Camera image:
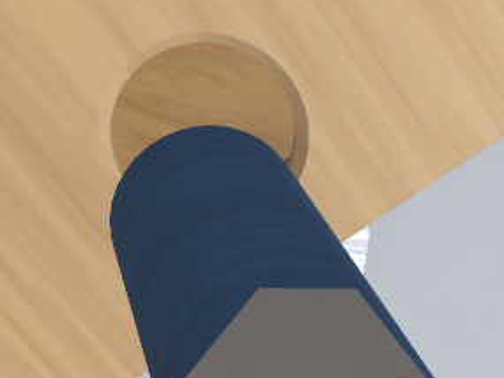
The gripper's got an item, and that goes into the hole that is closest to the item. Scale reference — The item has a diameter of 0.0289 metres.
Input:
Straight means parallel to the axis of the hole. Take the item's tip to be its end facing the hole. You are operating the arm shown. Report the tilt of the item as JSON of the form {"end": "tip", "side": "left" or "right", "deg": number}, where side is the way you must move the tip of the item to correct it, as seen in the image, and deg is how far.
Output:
{"end": "tip", "side": "right", "deg": 9}
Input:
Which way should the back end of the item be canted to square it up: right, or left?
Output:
It should be canted left.
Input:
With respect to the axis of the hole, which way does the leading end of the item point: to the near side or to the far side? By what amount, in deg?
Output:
0°
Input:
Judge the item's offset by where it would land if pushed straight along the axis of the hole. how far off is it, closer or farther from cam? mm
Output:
farther, 6.1 mm
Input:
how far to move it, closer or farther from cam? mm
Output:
closer, 6.1 mm
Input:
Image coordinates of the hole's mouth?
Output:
(203, 138)
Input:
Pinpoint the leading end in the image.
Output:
(204, 215)
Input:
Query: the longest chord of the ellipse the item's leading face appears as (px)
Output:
165 px
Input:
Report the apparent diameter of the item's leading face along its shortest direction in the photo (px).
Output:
154 px
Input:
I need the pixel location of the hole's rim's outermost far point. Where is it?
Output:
(205, 226)
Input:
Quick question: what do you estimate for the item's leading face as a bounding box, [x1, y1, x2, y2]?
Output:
[122, 135, 285, 291]
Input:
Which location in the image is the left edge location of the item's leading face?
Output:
(122, 220)
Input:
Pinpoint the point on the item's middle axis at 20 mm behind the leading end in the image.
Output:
(227, 264)
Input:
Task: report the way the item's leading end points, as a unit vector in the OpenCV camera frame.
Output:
[-0.21, -0.44, 0.87]
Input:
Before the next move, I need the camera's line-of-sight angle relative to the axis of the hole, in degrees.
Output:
17°
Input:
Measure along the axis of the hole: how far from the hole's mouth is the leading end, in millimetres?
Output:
18.7 mm
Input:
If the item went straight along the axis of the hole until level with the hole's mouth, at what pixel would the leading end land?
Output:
(203, 175)
